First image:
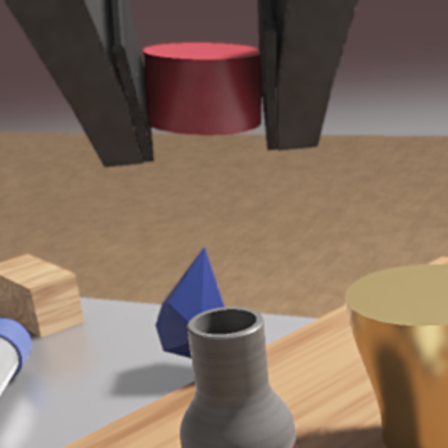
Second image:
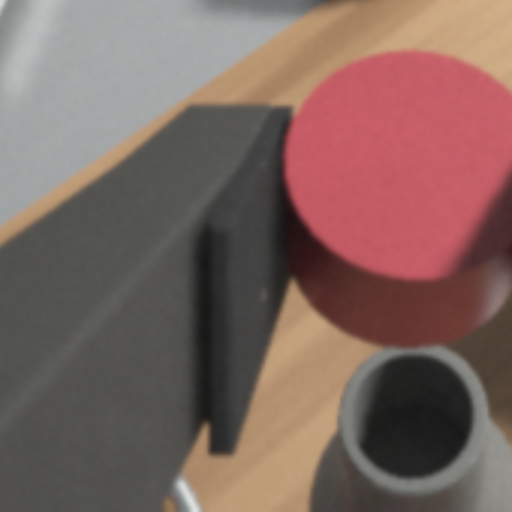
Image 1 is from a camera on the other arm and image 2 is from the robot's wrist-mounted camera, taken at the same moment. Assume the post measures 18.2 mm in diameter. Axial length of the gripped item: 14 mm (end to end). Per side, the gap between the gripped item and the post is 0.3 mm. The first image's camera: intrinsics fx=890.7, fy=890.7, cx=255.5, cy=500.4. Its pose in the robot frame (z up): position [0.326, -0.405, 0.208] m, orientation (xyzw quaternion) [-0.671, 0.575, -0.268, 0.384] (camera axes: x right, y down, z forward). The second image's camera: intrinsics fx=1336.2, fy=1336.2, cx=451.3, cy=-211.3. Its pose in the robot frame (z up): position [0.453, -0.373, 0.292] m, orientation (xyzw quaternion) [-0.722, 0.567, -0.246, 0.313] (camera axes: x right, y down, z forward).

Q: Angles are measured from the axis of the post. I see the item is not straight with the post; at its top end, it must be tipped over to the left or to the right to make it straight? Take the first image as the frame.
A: It must be tipped to the left.
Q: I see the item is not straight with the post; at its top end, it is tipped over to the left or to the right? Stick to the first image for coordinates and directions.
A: It is tipped to the right.
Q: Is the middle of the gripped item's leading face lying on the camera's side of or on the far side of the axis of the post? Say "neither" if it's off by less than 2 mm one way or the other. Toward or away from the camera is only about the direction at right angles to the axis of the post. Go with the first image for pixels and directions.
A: neither
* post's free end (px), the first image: (225,321)
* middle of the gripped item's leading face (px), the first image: (204,123)
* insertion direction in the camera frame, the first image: [0.08, 0.82, 0.56]
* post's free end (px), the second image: (412,414)
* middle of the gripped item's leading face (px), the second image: (404,232)
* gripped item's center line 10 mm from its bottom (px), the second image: (412,177)
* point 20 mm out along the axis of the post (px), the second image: (409,340)
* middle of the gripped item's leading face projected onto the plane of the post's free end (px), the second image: (413,414)
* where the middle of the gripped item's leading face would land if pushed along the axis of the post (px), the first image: (225,321)
